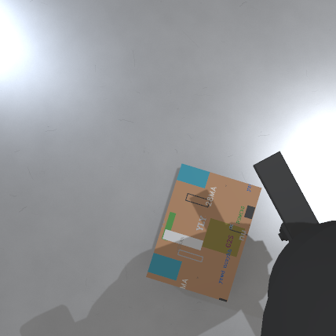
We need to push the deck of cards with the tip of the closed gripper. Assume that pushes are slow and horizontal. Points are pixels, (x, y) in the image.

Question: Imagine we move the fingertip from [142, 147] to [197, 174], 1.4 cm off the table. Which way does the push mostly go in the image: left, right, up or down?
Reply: right

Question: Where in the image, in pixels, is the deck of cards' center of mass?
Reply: [205, 230]

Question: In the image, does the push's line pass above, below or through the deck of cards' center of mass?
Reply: Above it

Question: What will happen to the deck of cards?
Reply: It slides, and turns clockwise by about 20° (seen from above).
